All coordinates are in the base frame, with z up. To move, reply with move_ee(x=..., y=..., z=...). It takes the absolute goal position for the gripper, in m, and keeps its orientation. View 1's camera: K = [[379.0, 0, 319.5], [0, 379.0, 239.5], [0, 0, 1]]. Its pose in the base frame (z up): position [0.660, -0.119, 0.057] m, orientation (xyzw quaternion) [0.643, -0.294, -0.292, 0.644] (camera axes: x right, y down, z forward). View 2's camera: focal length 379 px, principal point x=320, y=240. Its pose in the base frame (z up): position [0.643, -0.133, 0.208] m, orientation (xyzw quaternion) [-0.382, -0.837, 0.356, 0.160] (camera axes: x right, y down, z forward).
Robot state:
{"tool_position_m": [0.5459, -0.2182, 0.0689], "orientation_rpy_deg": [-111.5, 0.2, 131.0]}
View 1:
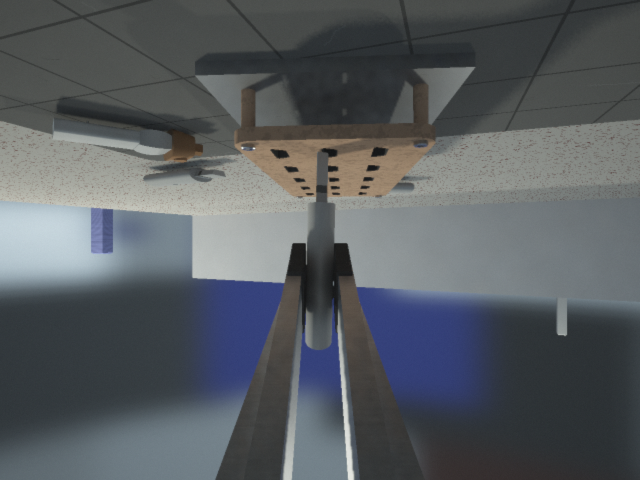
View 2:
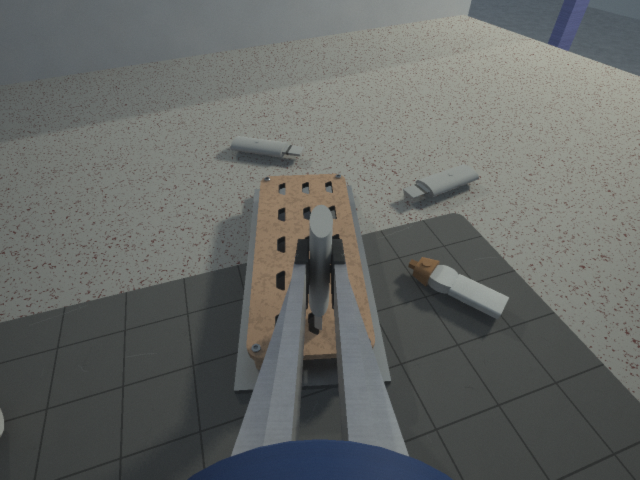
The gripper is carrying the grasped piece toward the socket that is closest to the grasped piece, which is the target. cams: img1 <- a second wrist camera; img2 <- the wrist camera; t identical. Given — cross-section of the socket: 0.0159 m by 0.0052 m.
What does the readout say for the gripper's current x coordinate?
0.5459 m

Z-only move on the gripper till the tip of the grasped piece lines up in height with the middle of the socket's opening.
move_ee(x=0.5459, y=-0.2182, z=0.0684)

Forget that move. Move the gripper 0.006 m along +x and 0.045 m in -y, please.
move_ee(x=0.5519, y=-0.2632, z=0.0689)
